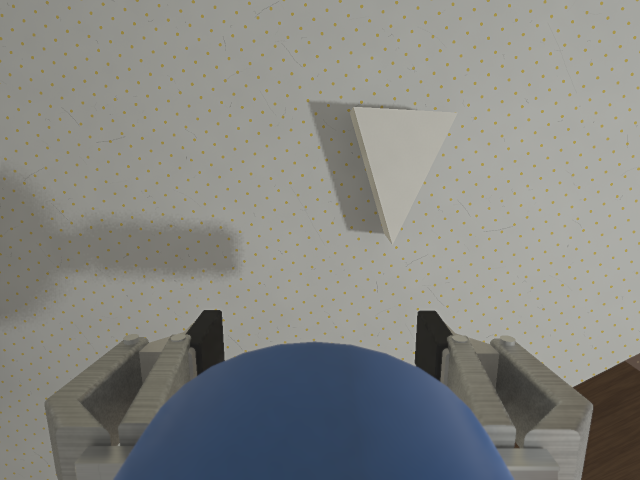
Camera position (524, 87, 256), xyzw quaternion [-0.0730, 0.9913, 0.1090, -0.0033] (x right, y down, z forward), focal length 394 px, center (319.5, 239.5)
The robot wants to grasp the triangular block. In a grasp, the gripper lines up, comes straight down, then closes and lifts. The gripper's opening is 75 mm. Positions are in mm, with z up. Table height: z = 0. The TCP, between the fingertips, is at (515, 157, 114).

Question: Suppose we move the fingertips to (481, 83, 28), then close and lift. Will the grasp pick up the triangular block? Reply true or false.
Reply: true

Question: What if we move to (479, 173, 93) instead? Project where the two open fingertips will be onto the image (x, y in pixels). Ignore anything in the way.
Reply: (312, 357) and (478, 358)

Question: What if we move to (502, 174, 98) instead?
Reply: (259, 360) and (429, 360)
